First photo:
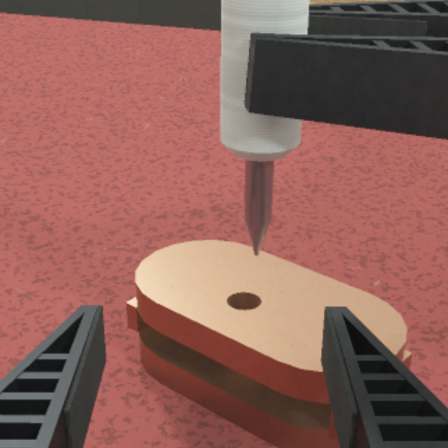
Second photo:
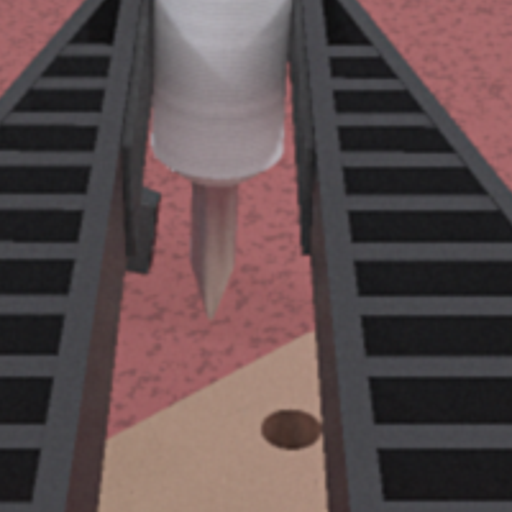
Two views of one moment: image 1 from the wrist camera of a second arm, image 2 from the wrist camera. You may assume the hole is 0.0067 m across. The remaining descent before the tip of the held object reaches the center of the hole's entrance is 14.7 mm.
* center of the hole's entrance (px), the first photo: (244, 301)
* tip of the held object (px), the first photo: (256, 254)
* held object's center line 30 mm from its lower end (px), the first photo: (262, 77)
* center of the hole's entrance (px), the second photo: (291, 429)
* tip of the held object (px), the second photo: (210, 317)
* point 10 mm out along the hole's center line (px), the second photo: (293, 353)
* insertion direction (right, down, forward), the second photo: [-0.01, 0.91, 0.41]
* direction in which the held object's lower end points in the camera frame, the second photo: [-0.05, 0.91, 0.41]
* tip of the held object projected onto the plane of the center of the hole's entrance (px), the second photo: (210, 430)
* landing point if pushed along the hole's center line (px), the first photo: (253, 325)
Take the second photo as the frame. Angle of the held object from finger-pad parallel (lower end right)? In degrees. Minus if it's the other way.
-2
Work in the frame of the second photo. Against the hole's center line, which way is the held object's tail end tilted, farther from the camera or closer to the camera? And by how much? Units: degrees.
0°
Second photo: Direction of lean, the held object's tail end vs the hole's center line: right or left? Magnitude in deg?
right, 2°
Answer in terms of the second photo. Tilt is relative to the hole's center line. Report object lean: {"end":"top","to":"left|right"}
{"end":"top","to":"right"}
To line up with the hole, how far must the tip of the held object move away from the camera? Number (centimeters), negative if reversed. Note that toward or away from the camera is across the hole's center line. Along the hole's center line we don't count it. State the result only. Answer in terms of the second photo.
0.03
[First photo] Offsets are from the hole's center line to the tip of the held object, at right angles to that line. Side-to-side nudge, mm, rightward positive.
-2.0 mm
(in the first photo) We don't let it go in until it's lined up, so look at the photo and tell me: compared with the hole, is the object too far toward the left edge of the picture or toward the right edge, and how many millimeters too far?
Toward the right edge, 2.0 mm
